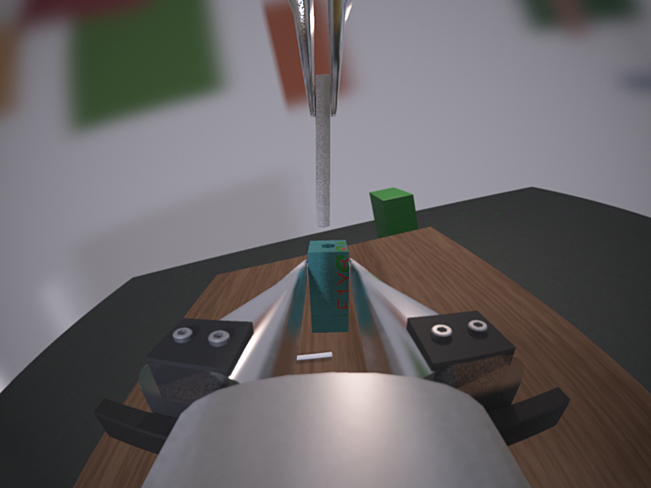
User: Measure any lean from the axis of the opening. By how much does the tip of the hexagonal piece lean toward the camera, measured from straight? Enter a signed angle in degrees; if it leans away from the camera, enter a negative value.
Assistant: -10°
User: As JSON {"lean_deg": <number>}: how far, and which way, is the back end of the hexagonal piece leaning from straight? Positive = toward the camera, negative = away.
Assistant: {"lean_deg": 10}
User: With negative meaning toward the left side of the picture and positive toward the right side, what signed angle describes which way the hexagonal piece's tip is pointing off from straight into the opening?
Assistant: -2°
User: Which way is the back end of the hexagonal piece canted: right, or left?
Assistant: It's canted right.
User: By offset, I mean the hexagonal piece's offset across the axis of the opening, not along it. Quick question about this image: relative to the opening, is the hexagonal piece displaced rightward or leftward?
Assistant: It's displaced leftward.
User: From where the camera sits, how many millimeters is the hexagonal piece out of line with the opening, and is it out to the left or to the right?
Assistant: 2.4 mm, to the left
